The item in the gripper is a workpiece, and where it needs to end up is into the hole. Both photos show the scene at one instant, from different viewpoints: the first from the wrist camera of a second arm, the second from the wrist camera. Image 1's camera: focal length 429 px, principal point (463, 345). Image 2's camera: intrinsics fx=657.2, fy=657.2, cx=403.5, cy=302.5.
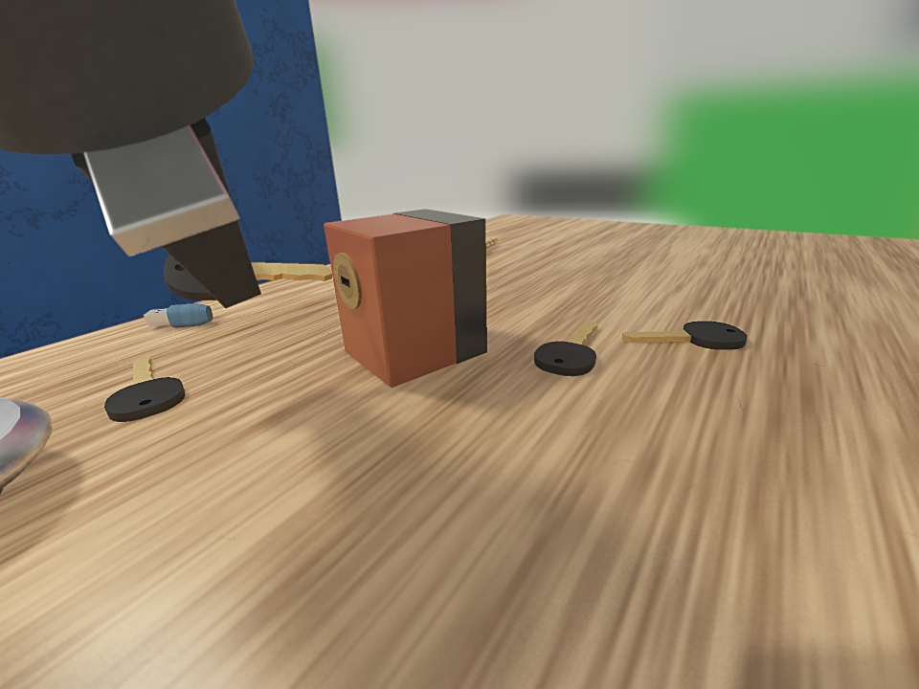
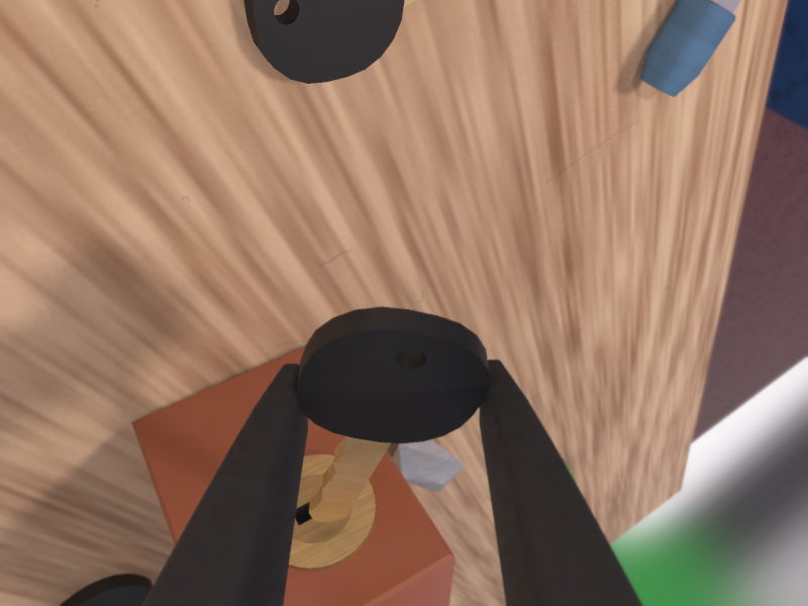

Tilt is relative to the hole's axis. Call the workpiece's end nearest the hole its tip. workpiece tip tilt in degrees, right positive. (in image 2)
-18.5

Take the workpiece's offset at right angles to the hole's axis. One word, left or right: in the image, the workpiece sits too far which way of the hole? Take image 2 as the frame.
right

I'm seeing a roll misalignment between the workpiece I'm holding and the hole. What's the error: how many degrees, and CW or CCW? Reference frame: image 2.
29.3° CW

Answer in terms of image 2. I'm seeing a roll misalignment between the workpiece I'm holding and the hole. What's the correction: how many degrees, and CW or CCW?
29.3° CCW

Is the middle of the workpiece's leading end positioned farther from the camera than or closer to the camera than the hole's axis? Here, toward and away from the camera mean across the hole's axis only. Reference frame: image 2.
Closer

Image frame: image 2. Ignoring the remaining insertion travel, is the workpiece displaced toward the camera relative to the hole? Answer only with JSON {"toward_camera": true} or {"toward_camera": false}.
{"toward_camera": true}

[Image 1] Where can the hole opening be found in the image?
(345, 281)

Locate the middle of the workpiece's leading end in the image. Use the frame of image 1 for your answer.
(331, 274)

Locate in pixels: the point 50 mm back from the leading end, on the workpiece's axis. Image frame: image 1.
(182, 271)

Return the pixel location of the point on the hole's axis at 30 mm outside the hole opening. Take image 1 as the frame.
(268, 298)

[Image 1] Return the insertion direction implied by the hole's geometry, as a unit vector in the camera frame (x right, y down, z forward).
[0.79, -0.28, 0.54]

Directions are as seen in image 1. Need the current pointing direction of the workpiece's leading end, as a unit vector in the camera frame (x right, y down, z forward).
[0.93, -0.04, 0.36]

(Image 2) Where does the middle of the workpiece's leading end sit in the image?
(320, 514)

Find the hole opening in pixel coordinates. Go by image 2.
(315, 507)

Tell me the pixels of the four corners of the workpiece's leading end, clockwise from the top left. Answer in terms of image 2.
(315, 506), (327, 508), (326, 522), (313, 520)

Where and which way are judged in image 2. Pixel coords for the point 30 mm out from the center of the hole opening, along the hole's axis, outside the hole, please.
(294, 422)

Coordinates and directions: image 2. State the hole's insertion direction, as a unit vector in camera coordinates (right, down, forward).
[0.01, 0.67, 0.74]

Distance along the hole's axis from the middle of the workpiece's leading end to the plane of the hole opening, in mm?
5.1 mm

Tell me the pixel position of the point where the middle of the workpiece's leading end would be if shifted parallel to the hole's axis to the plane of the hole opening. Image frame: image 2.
(323, 526)

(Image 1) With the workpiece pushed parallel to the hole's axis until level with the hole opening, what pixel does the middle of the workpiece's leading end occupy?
(344, 271)

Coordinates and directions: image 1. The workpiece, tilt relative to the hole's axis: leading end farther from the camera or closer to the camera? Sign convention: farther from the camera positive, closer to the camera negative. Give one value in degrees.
-14.2

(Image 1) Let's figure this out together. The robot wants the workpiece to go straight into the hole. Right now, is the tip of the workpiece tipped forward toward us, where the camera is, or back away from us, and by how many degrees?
Forward toward us, 14.2 degrees.
